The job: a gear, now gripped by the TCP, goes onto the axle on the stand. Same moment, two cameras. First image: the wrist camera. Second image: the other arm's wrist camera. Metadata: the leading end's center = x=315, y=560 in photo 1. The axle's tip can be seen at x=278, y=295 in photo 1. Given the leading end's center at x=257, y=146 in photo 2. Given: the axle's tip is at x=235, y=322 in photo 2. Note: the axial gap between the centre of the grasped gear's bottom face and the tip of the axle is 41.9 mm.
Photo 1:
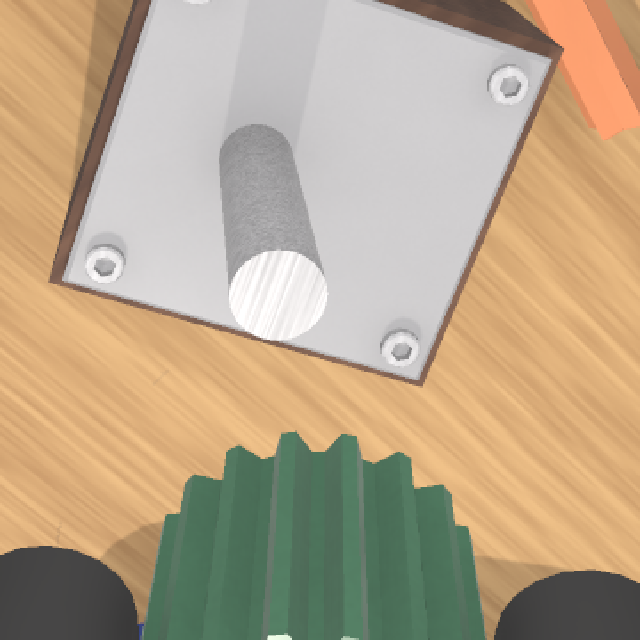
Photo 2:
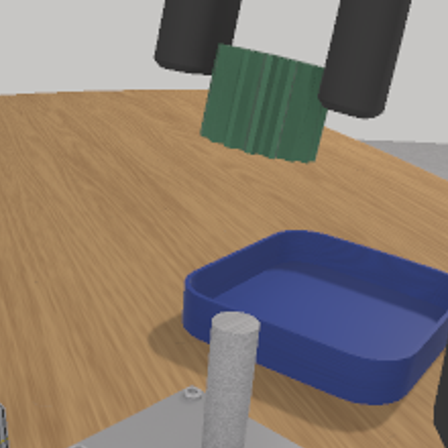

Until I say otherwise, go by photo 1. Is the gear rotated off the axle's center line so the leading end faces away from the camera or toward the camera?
Toward

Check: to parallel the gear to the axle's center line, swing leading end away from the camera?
Yes

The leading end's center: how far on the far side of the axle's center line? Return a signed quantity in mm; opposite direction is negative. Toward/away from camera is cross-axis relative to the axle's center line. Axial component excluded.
+3.9

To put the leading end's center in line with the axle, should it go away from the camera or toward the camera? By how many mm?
Toward, 3.9 mm

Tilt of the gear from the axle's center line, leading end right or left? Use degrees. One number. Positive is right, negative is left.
+7

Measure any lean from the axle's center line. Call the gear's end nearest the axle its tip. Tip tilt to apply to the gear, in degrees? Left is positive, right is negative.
+7°
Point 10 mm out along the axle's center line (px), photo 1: x=285, y=336
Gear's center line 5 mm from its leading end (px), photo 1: x=314, y=606
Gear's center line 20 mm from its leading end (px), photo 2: x=277, y=58
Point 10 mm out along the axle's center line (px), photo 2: x=239, y=284
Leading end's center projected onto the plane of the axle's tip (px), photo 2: x=241, y=315
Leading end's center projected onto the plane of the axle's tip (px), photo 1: x=278, y=326

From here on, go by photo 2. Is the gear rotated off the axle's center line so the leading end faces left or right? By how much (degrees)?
Left, 8°

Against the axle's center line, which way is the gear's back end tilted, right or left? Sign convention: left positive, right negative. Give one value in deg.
-8
